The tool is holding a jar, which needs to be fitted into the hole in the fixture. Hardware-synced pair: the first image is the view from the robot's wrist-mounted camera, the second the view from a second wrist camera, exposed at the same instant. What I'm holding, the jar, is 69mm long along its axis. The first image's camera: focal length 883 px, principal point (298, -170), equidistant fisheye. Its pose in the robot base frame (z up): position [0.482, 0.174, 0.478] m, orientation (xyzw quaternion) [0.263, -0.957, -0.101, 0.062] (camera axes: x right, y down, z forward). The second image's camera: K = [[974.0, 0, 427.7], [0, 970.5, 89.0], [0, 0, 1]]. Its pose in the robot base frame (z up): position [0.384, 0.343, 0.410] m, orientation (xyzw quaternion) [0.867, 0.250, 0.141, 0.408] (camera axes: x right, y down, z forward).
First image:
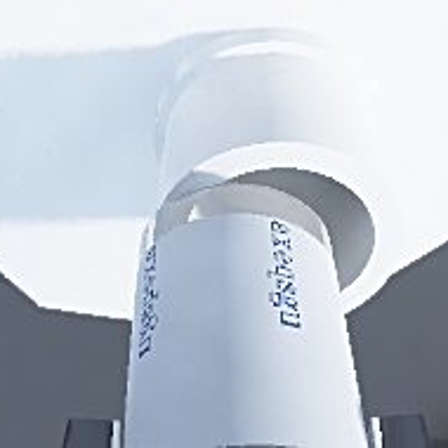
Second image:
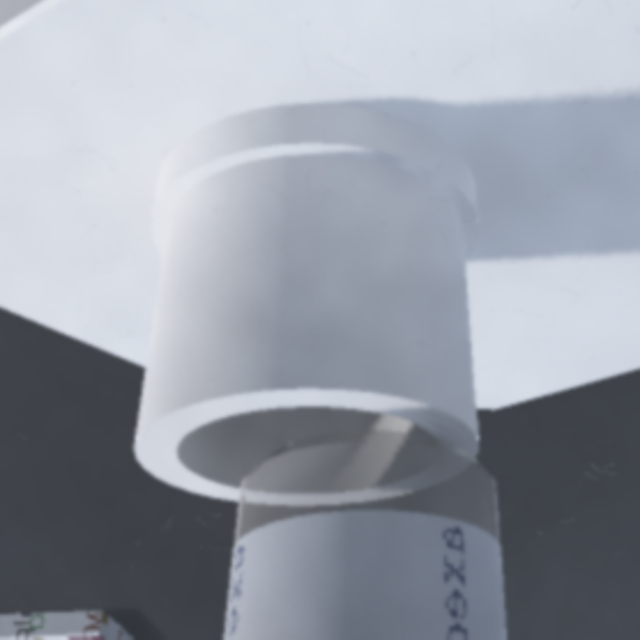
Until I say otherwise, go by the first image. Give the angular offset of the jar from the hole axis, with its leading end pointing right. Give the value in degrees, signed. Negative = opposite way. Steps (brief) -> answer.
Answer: Leading end at (234, 246)
30 mm back along its center line: (242, 405)
If it were straight, that would be at (236, 399)
The difference has a component of 5.6 px right
At about 8.4 px/mm, that's 5.6 / 8.4 = 0.7 mm
Its rear end leans asin(0.7 / 30) = 1° that way, so its leading end points left
=> -1

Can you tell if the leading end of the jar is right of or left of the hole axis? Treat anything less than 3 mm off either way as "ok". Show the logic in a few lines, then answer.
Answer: Leading end at (234, 246), hole at (279, 243)
Gap along the axis ≈ 1.7 mm
Pushed straight in, it lands at (234, 239)
Its miss has a component of 44.5 px left
Scale that way ≈ 6.77 px/mm
Offset = 44.5 / 6.77 = 6.6 mm
=> Left

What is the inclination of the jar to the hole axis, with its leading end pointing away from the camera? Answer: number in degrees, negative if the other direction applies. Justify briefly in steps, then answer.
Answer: If it were straight, the jar would be seen about 40° from end-on
It's seen about 42° from end-on
Its rear end leans 42 - 40 = 2° away from the camera, so its leading end points toward the camera
=> -2

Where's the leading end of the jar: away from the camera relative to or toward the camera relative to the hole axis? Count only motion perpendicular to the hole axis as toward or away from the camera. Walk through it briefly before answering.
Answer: The first image: leading end at (234, 246), hole at (279, 243)
The second image: leading end at (369, 472), hole at (309, 455)
Let g be the gap along the axis, d the offset away from the first image's camera, and s the offset to the right in the first image
s ≈ -6.6 mm
In the first image it looks 0.0 mm out along the axis: 0.64 g + 0.77 d + 0.03 s = 0.0
In the second image it looks 1.8 mm out along the axis: 0.95 g - 0.32 d + 0.02 s = 1.8
Solving: g = 1.7 mm, d = -1.1 mm
=> Toward

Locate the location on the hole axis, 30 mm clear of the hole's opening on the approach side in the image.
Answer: (291, 392)

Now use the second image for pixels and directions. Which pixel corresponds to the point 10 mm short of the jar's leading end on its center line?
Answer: (367, 569)

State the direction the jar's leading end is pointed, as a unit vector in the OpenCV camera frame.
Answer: [-0.02, -0.75, 0.66]

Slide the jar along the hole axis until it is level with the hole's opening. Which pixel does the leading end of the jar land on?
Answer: (369, 456)

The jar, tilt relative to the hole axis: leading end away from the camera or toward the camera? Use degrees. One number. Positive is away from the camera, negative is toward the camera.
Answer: 2

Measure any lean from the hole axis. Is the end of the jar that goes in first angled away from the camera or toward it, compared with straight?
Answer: away
